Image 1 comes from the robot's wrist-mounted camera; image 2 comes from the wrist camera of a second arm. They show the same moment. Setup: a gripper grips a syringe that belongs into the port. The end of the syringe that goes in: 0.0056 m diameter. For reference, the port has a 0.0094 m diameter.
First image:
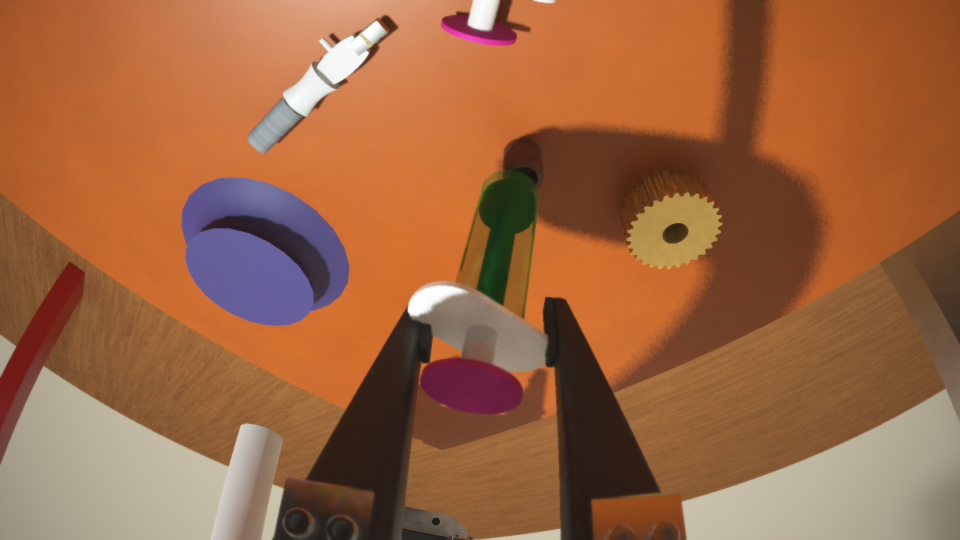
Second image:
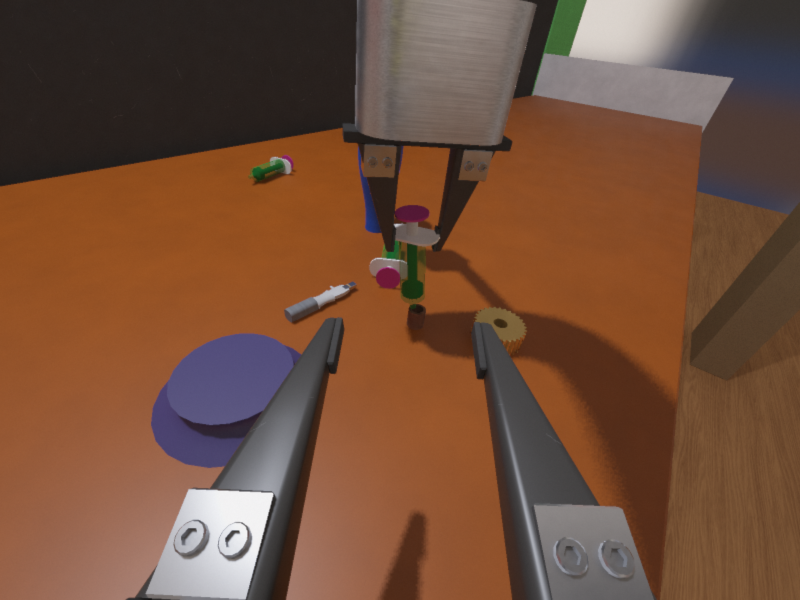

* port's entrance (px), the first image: [523, 178]
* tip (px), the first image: [513, 174]
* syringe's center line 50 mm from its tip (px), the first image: [491, 288]
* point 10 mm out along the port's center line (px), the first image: [525, 196]
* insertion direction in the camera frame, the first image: [0.04, -0.73, 0.69]
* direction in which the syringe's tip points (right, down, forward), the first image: [0.17, -0.72, 0.67]
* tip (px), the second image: [412, 307]
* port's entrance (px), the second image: [417, 308]
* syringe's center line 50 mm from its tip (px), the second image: [412, 251]
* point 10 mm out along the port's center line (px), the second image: [419, 298]
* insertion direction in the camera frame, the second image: [-0.10, 0.79, 0.61]
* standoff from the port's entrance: 0.4 mm
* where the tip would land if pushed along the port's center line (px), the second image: [412, 307]
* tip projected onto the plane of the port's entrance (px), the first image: [513, 173]

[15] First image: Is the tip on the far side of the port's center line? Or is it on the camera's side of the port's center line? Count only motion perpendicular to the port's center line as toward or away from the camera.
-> camera's side

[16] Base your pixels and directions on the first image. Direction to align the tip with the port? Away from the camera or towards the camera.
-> away

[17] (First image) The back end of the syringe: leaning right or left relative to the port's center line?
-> left

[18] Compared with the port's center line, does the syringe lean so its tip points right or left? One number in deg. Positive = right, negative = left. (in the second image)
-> 6.8

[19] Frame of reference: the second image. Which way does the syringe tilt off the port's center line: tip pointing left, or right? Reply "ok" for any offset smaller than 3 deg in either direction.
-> right
